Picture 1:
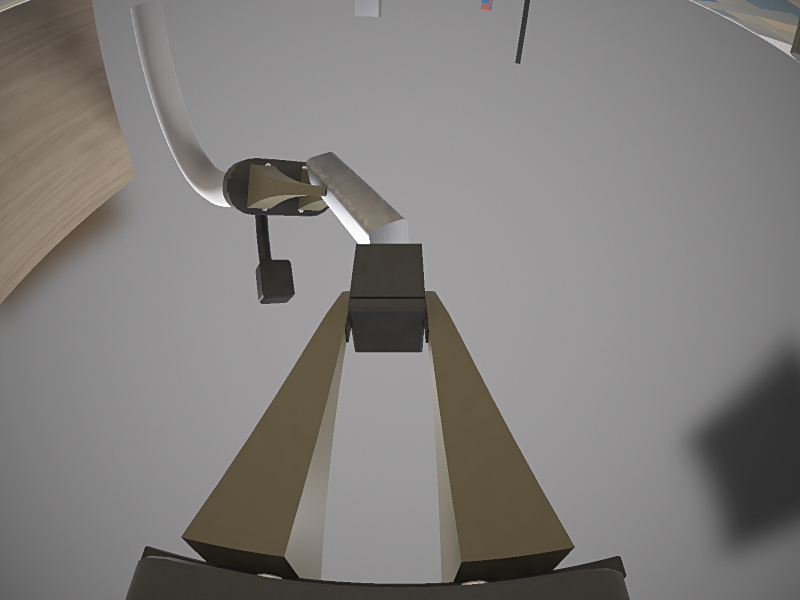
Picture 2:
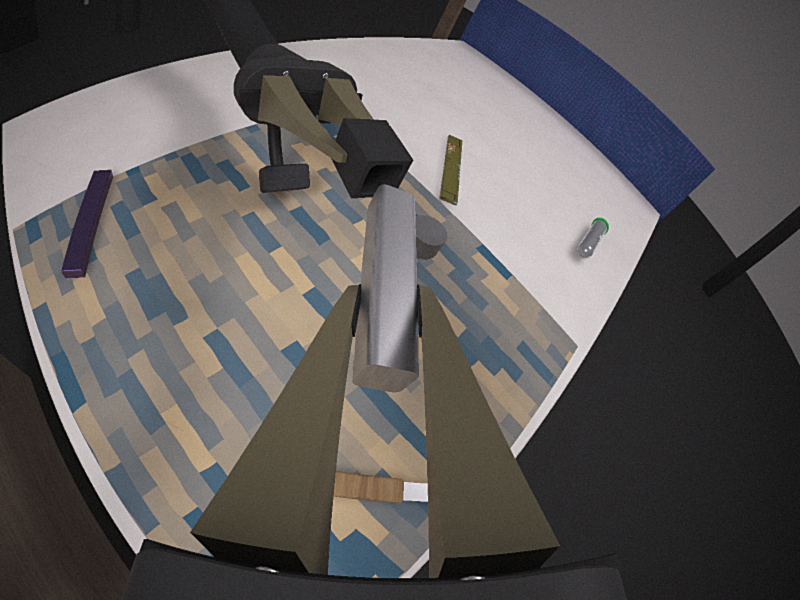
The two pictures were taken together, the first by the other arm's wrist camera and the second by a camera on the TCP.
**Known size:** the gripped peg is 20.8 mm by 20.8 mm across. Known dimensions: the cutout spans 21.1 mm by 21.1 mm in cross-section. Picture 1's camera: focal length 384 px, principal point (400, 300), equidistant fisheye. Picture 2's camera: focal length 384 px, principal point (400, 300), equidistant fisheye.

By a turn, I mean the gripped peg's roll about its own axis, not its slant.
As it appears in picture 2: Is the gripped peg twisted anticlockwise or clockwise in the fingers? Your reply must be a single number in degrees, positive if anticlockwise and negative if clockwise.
-25
